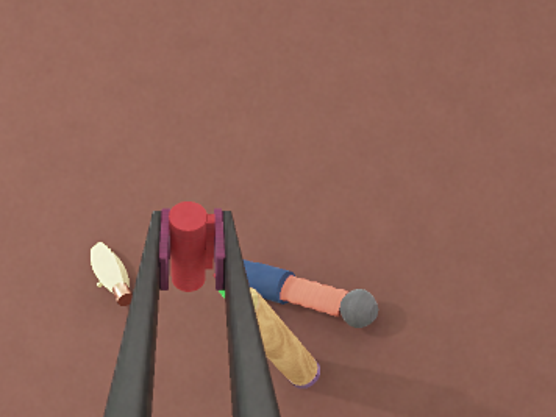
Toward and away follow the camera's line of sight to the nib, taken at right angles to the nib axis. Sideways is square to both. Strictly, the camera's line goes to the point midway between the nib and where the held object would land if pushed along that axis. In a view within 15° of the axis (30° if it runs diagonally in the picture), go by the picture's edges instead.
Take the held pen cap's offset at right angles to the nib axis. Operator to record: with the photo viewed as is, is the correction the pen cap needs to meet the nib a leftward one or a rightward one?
Rightward
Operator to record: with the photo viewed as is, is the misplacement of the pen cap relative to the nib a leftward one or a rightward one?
Leftward
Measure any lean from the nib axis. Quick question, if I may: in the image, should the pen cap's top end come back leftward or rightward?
It should come back 23° leftward.
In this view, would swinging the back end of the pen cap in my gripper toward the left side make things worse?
No
